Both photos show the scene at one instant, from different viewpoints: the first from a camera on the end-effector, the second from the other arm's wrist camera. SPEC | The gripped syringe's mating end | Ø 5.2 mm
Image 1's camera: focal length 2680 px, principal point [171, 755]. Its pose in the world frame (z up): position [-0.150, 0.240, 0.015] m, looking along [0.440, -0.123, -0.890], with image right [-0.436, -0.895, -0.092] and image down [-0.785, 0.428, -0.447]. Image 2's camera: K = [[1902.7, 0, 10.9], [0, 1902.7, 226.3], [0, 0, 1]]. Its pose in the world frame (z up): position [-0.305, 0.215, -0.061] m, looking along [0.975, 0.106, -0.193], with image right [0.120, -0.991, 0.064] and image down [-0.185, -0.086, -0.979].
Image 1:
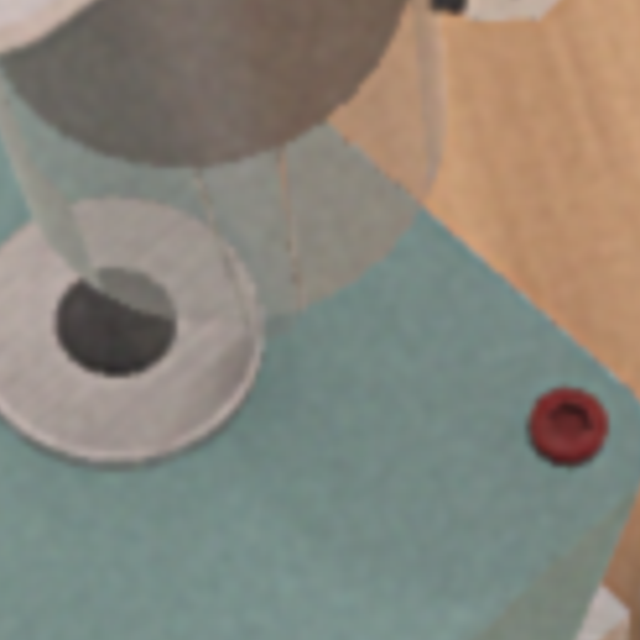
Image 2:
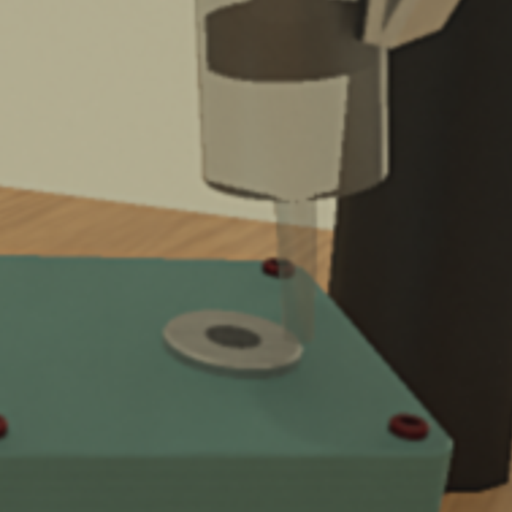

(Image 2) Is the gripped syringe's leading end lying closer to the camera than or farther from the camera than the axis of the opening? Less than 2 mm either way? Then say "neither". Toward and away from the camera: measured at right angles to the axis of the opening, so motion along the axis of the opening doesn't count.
closer
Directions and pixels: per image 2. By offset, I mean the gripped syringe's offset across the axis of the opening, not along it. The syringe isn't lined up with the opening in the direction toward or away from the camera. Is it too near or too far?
Too near
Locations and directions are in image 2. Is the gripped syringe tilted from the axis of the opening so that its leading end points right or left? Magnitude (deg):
10 deg right
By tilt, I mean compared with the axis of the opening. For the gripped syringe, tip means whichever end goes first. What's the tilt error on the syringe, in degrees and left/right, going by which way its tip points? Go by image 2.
10° right
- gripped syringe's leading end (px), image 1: [271, 306]
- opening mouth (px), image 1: [116, 322]
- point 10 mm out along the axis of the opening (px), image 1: [116, 238]
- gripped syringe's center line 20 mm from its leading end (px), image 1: [235, 147]
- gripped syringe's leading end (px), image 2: [298, 337]
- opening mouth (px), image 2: [232, 336]
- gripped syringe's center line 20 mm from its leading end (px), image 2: [294, 193]
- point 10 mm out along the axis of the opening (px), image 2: [243, 268]
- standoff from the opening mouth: 3.1 mm
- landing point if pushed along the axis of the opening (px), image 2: [295, 359]
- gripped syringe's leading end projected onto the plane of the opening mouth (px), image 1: [268, 331]
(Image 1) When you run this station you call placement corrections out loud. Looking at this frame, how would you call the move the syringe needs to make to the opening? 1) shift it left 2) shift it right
1
